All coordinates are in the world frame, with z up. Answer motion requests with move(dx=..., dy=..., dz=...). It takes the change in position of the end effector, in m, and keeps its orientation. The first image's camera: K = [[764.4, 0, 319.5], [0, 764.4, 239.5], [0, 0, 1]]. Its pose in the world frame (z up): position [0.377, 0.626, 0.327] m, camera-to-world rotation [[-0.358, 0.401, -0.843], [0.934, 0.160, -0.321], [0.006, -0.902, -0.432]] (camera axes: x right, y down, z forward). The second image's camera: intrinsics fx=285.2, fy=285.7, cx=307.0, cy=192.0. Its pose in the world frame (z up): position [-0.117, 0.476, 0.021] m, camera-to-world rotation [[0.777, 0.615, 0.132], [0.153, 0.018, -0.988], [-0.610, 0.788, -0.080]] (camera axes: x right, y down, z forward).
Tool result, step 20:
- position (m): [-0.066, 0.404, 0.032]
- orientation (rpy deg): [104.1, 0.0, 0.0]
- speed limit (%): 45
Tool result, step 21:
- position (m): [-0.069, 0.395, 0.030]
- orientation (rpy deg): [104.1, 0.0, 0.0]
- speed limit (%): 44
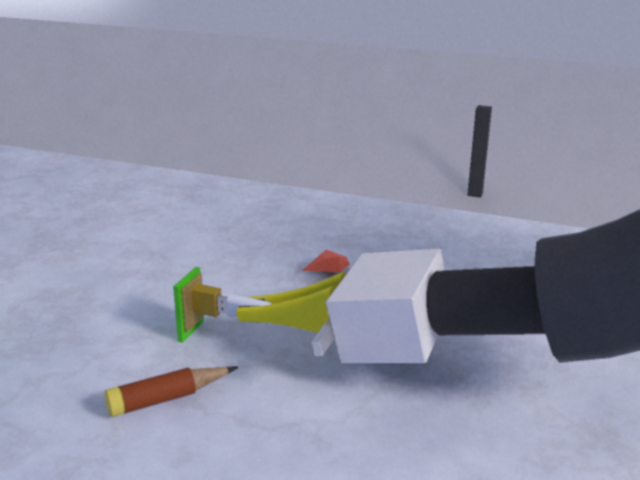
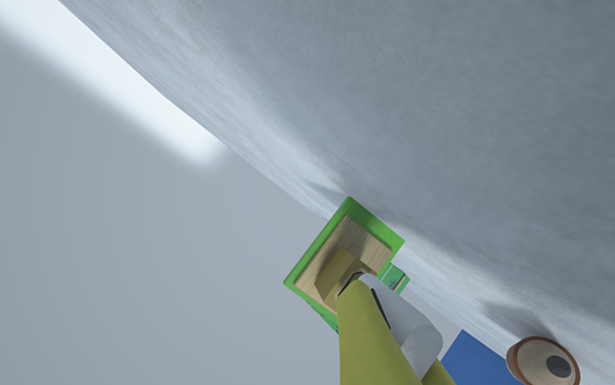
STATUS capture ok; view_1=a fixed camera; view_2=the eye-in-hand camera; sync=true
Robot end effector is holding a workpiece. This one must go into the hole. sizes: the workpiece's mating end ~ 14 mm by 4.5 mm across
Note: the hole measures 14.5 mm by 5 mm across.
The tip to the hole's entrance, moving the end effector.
move(dx=0.000, dy=0.000, dz=0.000)
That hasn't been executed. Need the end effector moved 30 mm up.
move(dx=0.000, dy=0.000, dz=0.030)
